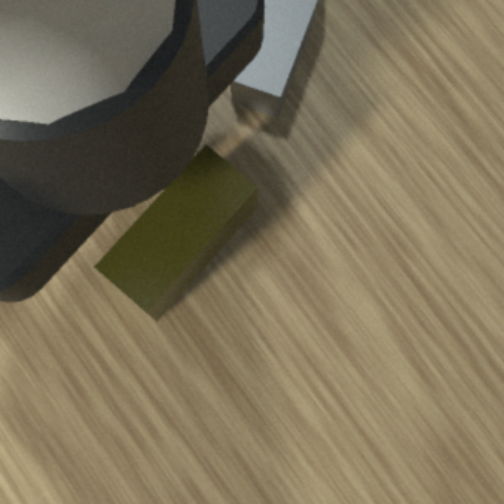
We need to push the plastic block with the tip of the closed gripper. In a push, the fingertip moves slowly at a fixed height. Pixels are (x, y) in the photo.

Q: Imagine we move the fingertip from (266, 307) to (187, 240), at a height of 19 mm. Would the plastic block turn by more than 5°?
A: No.
